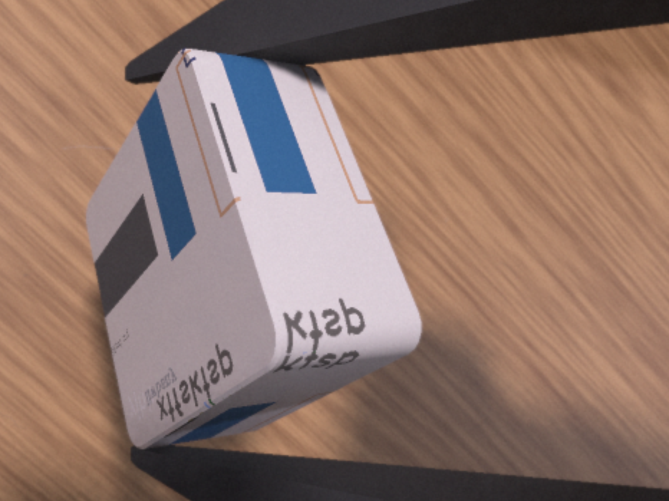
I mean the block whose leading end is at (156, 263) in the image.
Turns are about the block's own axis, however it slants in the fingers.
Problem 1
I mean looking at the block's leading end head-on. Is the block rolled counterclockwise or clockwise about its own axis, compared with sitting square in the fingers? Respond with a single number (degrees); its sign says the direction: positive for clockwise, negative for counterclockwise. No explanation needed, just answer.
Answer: -27
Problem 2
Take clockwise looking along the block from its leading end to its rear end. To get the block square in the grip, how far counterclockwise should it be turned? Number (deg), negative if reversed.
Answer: -27
